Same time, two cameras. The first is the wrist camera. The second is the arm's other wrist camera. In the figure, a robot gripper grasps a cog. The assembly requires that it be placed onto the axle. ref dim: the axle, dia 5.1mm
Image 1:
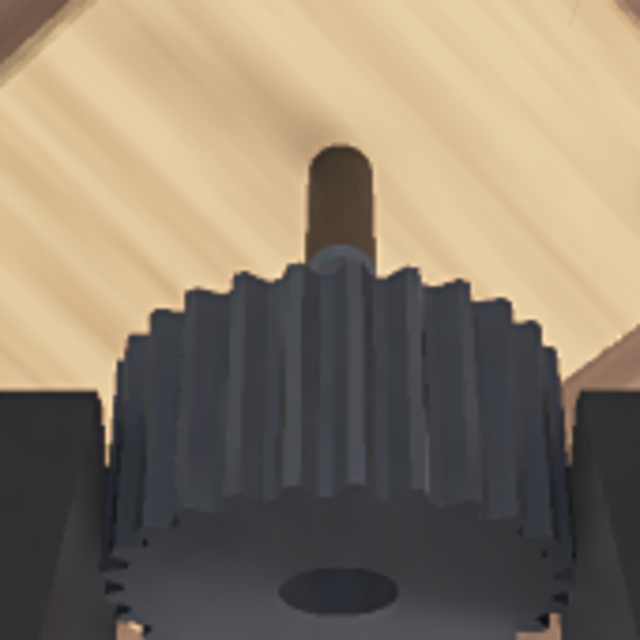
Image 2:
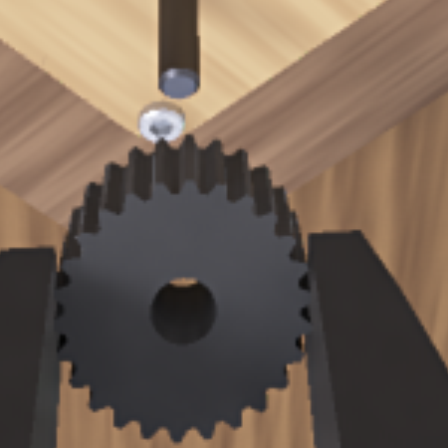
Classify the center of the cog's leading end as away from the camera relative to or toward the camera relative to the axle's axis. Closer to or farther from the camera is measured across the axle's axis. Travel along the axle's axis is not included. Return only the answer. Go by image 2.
away
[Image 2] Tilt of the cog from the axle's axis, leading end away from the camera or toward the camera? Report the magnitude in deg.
away, 30°
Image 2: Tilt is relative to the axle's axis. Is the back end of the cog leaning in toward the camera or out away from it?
toward
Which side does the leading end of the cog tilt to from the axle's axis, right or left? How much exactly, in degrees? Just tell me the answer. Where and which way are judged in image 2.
0°
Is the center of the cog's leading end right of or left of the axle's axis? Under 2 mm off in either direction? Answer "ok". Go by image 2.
ok
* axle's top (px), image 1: (340, 281)
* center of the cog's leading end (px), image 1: (338, 384)
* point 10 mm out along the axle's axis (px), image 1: (340, 352)
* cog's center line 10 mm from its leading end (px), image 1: (338, 542)
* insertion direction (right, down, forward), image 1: [0.00, -0.43, 0.90]
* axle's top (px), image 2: (179, 87)
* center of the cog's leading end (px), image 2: (183, 254)
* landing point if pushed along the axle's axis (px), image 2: (181, 109)
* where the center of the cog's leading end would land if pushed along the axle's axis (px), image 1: (338, 234)
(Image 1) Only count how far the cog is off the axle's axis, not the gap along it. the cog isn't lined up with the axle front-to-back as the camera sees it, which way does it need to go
back, away from the camera
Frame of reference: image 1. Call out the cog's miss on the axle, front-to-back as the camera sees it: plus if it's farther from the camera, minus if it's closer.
-3.6 mm
